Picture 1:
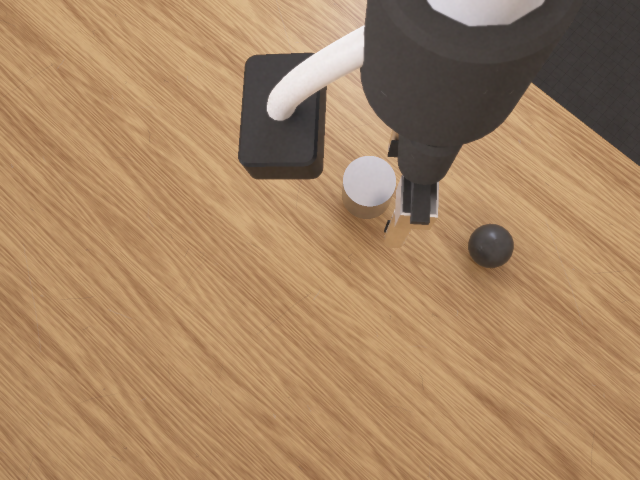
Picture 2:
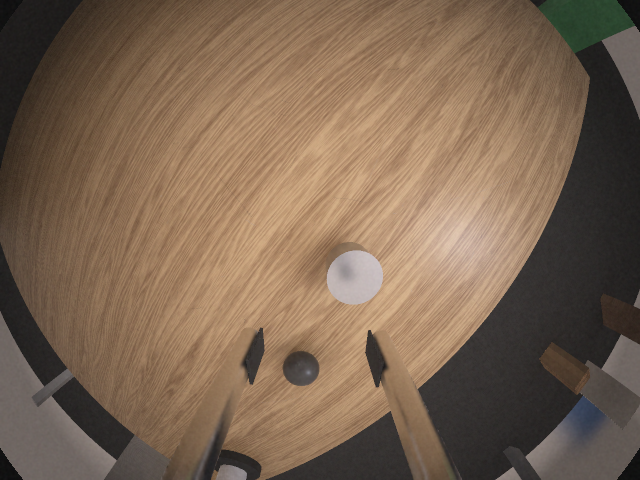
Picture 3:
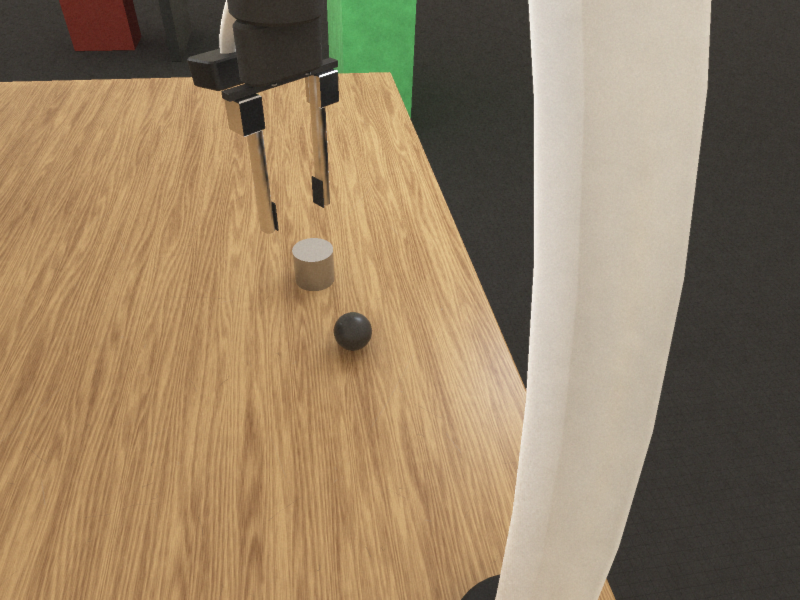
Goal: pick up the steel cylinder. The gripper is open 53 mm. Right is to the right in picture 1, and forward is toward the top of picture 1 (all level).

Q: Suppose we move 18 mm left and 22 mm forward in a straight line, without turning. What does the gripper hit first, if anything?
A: Nothing
